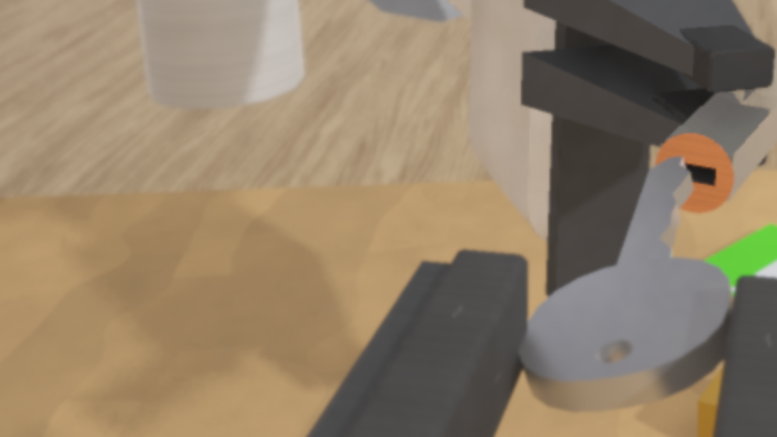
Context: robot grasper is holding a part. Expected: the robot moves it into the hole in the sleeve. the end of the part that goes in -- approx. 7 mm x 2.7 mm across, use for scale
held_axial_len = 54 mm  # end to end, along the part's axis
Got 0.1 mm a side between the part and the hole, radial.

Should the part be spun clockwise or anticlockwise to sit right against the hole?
clockwise
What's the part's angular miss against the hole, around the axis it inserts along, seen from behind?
15 degrees counterclockwise
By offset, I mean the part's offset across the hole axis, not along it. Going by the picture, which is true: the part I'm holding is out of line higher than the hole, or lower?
higher
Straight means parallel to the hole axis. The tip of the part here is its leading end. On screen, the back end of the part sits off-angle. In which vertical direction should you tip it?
Up
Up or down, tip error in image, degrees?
Up 5°
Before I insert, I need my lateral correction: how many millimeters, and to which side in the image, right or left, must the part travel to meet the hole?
0.8 mm, left
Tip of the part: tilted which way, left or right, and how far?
12° to the left
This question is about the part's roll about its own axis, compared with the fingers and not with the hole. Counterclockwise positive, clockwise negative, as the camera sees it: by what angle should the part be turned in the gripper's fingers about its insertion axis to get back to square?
-15°
